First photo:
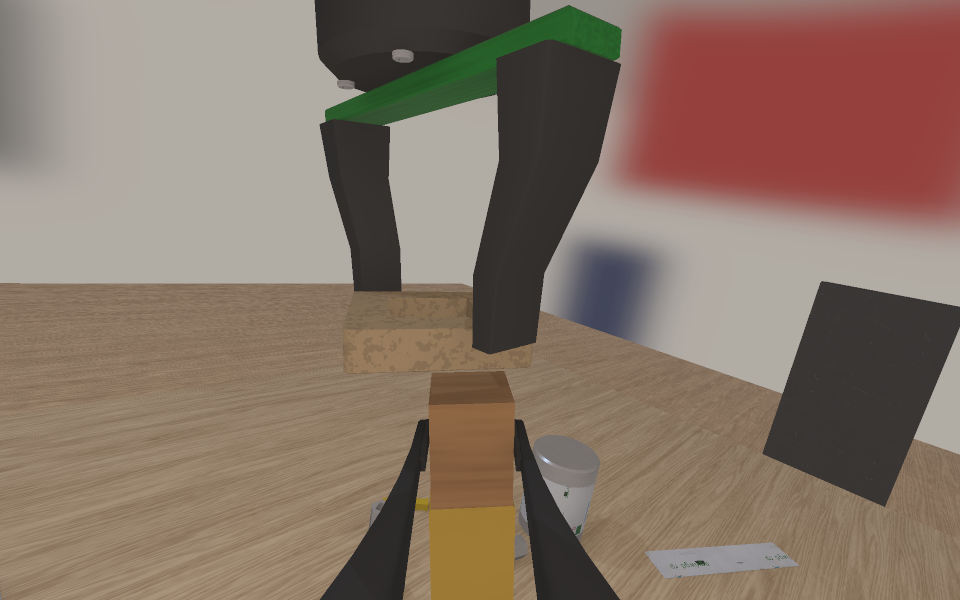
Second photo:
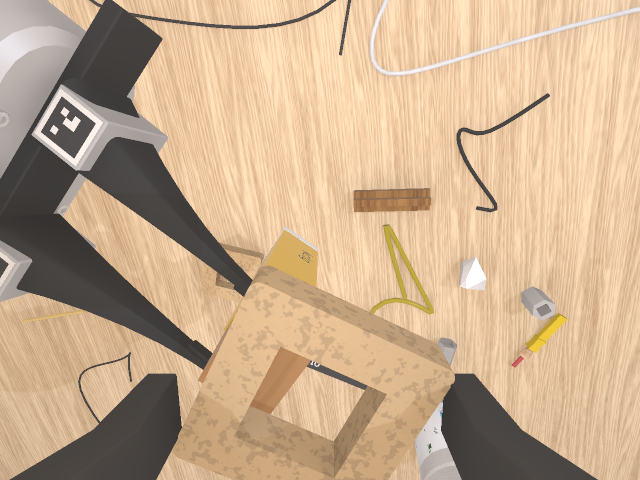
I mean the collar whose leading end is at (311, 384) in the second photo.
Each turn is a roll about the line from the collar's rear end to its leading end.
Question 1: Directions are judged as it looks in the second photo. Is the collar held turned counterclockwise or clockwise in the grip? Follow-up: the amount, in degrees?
clockwise, 26.5°
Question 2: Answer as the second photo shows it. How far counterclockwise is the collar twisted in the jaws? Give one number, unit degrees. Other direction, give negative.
-26.5
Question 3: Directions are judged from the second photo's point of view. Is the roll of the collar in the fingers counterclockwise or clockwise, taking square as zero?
clockwise
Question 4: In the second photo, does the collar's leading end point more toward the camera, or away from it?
away
